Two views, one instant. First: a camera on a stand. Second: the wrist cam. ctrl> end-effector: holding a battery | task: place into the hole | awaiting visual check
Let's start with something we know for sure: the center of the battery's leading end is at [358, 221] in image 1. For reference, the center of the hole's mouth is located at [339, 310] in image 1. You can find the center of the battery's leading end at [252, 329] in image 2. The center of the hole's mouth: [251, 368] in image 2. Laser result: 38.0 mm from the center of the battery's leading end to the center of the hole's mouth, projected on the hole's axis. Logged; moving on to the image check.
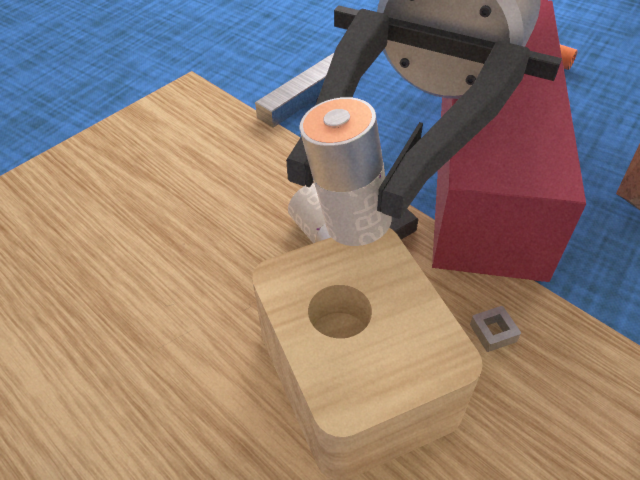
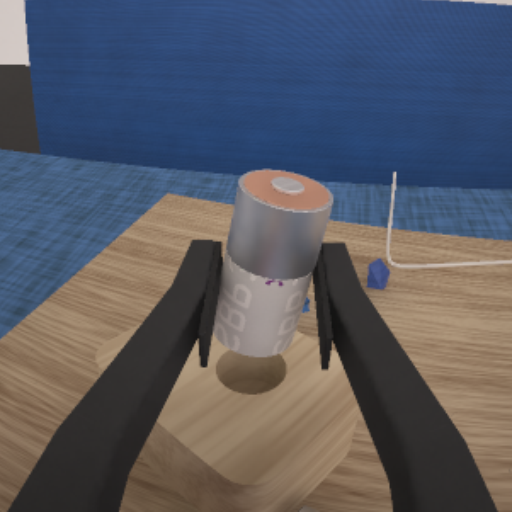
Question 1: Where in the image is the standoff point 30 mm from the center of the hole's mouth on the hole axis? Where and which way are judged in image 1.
[340, 267]

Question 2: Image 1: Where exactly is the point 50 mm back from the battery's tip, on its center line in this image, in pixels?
[337, 119]

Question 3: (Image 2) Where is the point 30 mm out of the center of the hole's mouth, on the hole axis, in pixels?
[252, 311]

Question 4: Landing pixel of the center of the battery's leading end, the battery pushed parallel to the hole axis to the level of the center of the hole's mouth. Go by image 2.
[251, 403]

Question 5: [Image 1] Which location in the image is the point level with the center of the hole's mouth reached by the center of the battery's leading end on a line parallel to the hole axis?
[355, 279]

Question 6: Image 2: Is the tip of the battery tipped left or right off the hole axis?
left

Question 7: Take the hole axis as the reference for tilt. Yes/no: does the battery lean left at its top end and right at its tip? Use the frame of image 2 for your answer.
no

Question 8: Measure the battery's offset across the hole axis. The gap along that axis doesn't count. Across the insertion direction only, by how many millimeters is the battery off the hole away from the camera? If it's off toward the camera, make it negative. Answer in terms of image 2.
-18.2 mm

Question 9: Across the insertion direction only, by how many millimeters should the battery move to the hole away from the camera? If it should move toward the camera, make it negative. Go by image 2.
+18.2 mm

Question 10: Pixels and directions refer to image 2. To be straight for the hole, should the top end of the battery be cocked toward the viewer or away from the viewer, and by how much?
Toward the viewer, 2°

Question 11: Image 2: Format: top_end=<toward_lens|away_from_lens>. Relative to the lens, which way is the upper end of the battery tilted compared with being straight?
top_end=away_from_lens

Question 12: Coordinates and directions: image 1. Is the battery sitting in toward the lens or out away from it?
out

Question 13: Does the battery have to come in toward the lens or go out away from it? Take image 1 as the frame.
in
